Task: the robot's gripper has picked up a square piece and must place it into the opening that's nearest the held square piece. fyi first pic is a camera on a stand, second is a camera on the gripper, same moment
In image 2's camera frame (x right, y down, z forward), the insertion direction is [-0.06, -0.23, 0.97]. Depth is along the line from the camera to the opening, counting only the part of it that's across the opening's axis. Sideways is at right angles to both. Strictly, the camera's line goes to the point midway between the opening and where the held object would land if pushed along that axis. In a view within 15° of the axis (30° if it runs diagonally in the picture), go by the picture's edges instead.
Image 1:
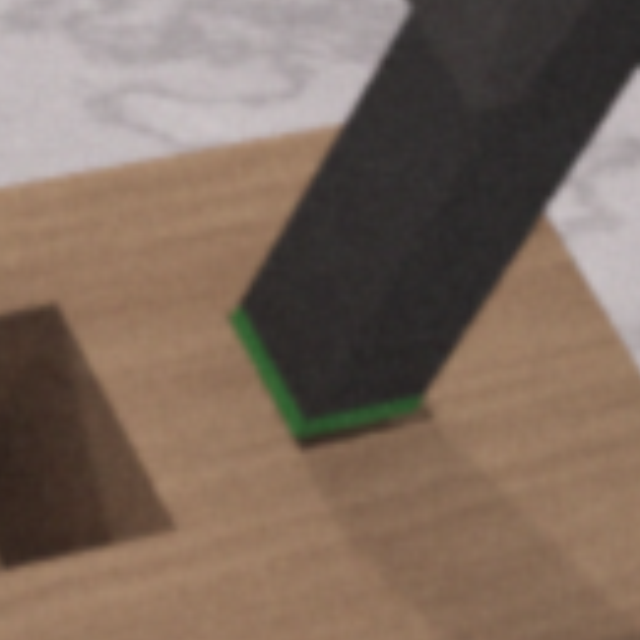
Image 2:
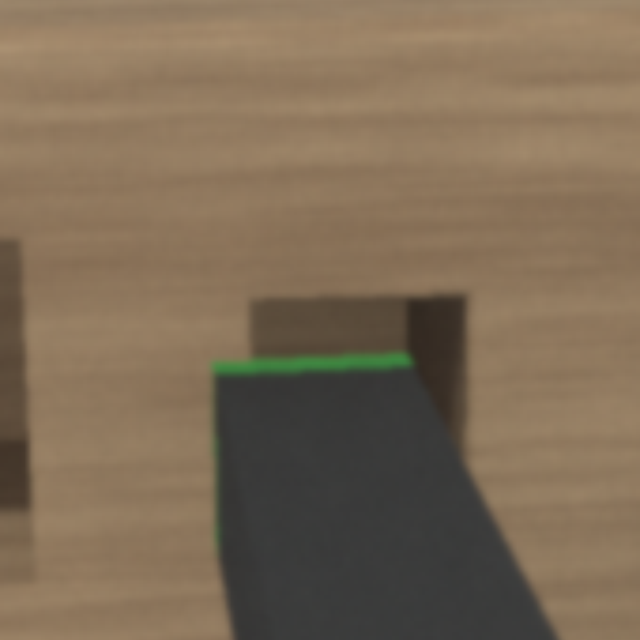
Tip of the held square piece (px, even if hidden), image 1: [319, 370]
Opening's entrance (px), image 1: [333, 367]
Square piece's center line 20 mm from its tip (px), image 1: [395, 246]
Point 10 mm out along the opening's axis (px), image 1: [369, 307]
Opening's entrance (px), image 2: [361, 402]
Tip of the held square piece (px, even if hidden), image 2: [309, 447]
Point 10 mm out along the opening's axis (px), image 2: [378, 448]
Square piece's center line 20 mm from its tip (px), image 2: [344, 553]
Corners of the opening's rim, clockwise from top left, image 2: [254, 304], [468, 296], [466, 497], [257, 505]
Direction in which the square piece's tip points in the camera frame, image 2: [-0.08, -0.22, 0.97]
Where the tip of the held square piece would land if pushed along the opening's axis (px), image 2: [304, 430]
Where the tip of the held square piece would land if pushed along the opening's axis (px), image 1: [306, 392]
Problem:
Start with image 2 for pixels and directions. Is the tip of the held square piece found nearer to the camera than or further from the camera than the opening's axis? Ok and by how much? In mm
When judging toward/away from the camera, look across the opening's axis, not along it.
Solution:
1 mm further
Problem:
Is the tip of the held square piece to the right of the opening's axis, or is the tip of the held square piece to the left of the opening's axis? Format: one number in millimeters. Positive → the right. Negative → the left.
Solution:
-5
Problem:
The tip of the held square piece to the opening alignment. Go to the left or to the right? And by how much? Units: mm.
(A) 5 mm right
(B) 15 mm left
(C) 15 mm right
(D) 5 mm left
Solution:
A
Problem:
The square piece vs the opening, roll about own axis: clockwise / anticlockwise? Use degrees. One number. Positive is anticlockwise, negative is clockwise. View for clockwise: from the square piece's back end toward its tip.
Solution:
0
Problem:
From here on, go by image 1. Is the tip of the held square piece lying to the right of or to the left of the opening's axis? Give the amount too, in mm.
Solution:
1 mm left
